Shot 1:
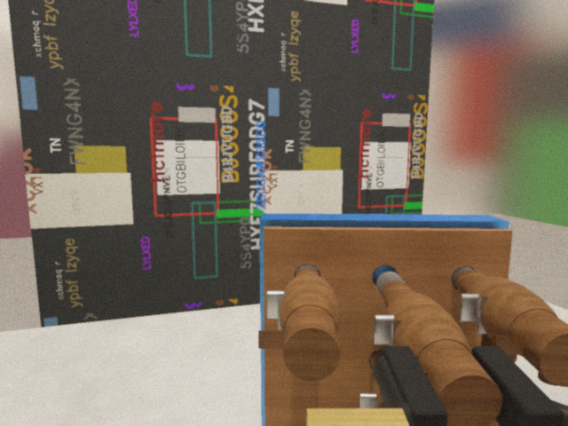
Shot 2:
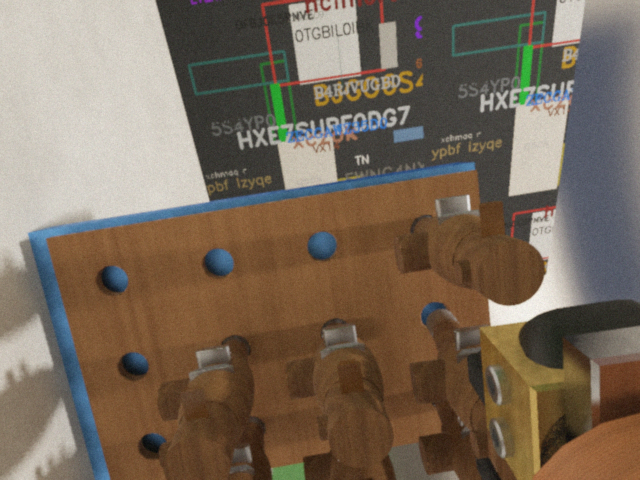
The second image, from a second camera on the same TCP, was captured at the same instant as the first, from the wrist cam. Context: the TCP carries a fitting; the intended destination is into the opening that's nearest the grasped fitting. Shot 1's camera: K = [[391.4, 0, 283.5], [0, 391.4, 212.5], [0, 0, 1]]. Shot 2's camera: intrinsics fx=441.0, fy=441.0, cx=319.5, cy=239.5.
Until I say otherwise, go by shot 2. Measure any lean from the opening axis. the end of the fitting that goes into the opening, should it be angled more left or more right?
left
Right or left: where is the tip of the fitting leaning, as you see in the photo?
right
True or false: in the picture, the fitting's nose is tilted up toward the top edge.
True
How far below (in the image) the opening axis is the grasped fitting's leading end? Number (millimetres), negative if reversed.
0.0
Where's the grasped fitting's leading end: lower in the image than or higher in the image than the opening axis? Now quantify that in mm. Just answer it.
0.0 mm
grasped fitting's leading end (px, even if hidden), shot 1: (387, 281)
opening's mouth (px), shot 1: (385, 278)
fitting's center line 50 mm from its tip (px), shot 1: (435, 352)
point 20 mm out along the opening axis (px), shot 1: (397, 295)
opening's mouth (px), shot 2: (435, 316)
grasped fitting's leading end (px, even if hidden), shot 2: (439, 320)
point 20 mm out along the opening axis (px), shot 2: (455, 337)
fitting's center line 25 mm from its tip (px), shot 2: (461, 353)
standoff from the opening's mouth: 4.4 mm
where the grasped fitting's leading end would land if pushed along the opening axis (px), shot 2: (435, 316)
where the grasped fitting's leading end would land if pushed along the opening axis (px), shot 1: (385, 278)
